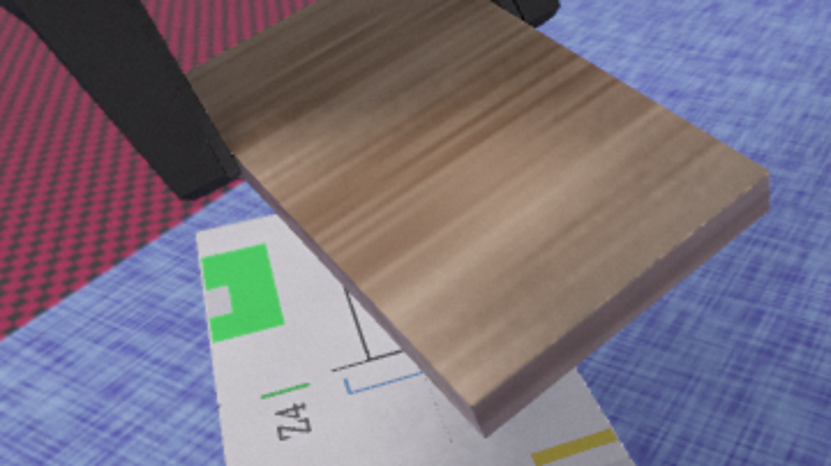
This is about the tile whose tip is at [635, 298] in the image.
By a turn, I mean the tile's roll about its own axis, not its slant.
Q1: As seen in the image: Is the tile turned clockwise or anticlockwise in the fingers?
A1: anticlockwise

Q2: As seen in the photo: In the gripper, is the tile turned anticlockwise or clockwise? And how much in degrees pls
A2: 3° anticlockwise
